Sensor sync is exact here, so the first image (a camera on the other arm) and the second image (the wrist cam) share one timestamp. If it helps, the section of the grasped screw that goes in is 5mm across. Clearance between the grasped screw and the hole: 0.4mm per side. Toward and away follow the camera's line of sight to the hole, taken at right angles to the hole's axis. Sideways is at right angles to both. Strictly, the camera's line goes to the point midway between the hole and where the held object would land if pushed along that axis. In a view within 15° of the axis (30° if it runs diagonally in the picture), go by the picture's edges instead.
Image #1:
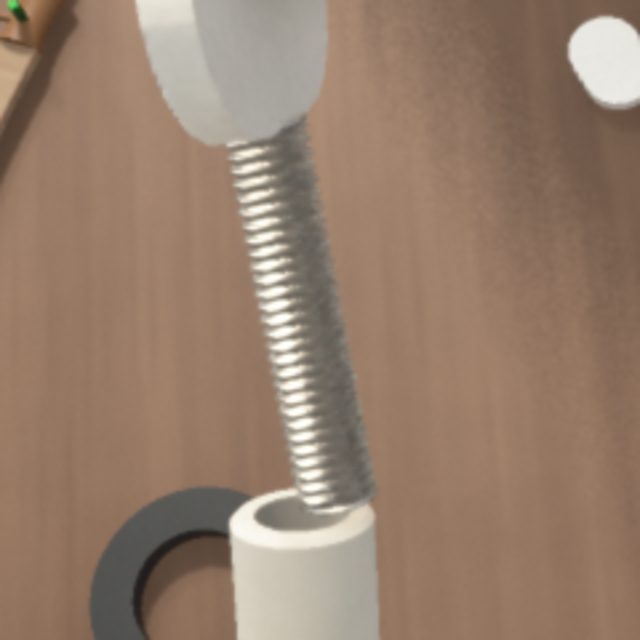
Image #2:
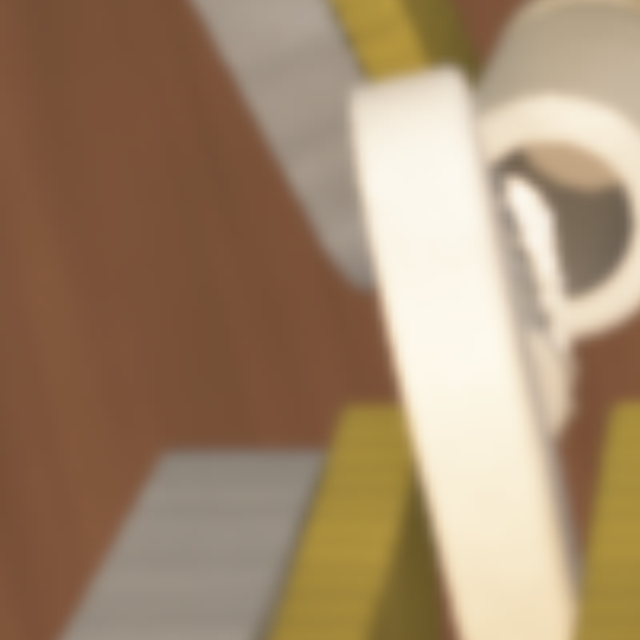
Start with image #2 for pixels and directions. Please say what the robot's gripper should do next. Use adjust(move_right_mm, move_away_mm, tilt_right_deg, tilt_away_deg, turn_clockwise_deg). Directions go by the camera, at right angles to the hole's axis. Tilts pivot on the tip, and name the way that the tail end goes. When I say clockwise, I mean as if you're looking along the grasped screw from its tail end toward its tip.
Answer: adjust(2.1, -1.2, -5, 6, 0)
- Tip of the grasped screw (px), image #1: (338, 499)
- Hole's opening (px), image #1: (302, 512)
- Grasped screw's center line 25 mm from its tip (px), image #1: (257, 88)
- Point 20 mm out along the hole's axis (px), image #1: (283, 188)
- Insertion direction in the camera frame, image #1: [0.02, 0.95, 0.31]
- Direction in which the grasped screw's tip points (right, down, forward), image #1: [0.15, 0.94, 0.32]
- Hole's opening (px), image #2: (552, 221)
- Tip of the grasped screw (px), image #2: (481, 239)
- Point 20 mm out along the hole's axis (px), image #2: (492, 391)
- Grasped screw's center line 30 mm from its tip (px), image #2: (492, 451)
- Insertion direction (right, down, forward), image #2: [0.03, -0.11, 0.99]
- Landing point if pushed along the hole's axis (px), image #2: (485, 231)
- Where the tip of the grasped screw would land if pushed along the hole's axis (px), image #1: (339, 516)
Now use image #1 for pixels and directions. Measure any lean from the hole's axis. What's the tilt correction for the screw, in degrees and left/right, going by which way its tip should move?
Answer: 8° left
